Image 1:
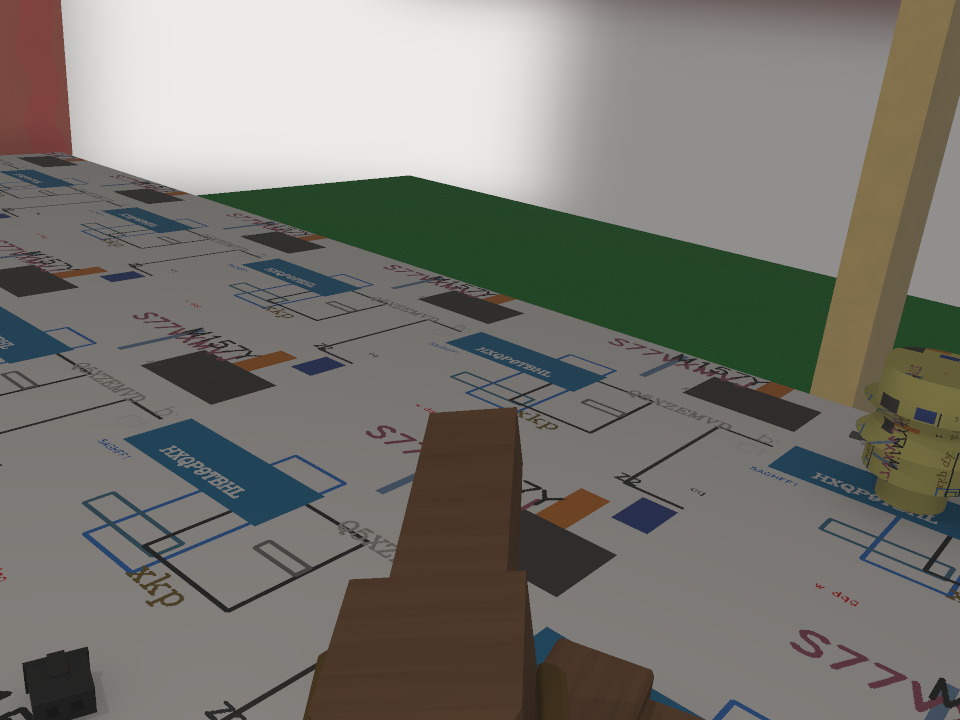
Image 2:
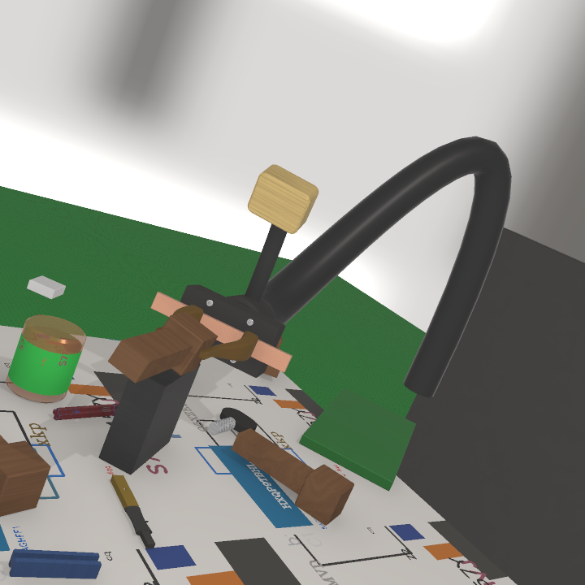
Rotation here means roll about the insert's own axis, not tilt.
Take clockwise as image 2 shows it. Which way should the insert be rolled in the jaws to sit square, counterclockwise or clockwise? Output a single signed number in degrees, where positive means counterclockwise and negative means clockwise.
11

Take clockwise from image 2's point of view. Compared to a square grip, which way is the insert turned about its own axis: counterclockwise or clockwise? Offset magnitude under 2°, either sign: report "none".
clockwise

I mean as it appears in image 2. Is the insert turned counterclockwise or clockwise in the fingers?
clockwise
